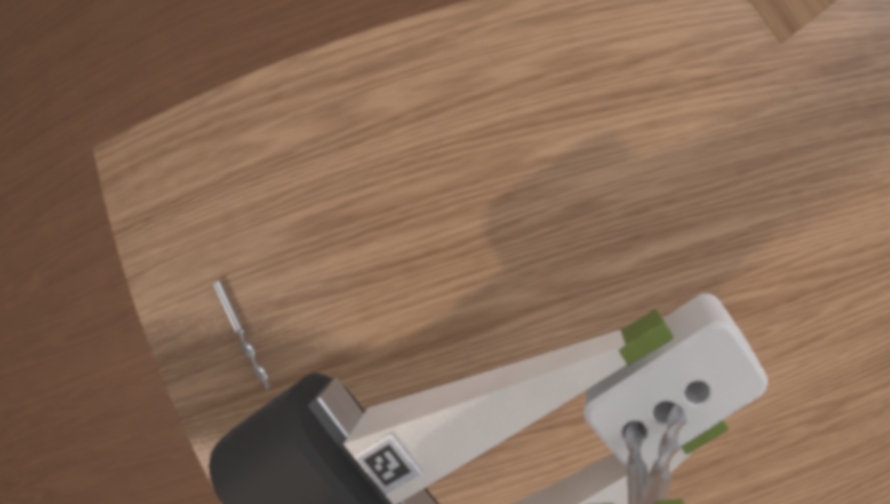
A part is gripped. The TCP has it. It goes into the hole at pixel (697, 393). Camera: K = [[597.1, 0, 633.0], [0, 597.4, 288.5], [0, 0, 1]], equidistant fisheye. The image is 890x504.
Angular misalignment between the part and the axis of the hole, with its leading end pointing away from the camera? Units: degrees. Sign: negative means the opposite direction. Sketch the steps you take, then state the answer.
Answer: Leading end at (680, 412)
30 mm back along its center line: (664, 463)
If it were straight, that would be at (691, 465)
The difference has a component of 6.1 px toward the camera
At about 3.04 px/mm, that's 6.1 / 3.04 = 2.0 mm
Its rear end leans asin(2.0 / 30) = 4° that way, so its leading end points away from the camera
So: +4

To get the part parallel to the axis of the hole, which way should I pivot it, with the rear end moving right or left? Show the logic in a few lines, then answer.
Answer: Leading end at (680, 412)
30 mm back along its center line: (664, 463)
If it were straight, that would be at (691, 465)
The difference has a component of 26.1 px left
At about 3.72 px/mm, that's 26.1 / 3.72 = 7.0 mm
Its rear end leans asin(7.0 / 30) = 13° that way, so its leading end points right
So: right

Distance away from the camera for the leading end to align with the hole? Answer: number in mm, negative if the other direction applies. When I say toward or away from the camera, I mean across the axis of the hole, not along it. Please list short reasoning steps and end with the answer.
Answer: Leading end at (680, 412), hole at (697, 393)
Gap along the axis ≈ 0.9 mm
Pushed straight in, it lands at (679, 411)
Its miss has a component of 12.8 px away from the camera
Scale that way ≈ 2.79 px/mm
Offset = 12.8 / 2.79 = 4.6 mm
So: -4.6
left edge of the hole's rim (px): (684, 396)
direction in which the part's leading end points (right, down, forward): [0.21, -0.28, 0.94]
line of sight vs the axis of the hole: 28°
